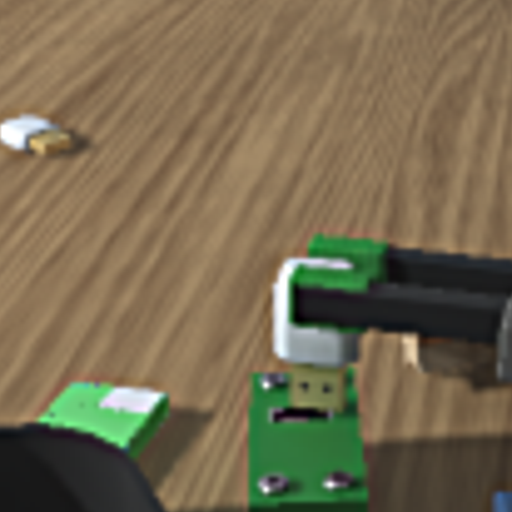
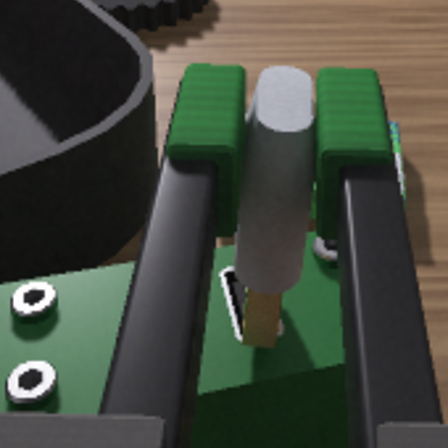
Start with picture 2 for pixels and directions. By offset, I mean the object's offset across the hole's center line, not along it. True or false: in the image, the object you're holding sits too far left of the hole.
False

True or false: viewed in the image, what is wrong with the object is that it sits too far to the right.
True

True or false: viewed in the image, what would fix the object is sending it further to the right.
False

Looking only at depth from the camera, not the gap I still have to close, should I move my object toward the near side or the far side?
Toward the far side.

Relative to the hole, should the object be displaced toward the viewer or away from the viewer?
Away from the viewer

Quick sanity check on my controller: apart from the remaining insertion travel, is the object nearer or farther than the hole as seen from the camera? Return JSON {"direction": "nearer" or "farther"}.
{"direction": "nearer"}

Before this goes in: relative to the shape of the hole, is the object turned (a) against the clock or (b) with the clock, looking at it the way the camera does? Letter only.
b

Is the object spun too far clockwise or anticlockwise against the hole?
clockwise

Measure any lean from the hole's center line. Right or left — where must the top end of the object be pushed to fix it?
It must be pushed to the left.

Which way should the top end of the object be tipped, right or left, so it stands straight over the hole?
It should be tipped left.
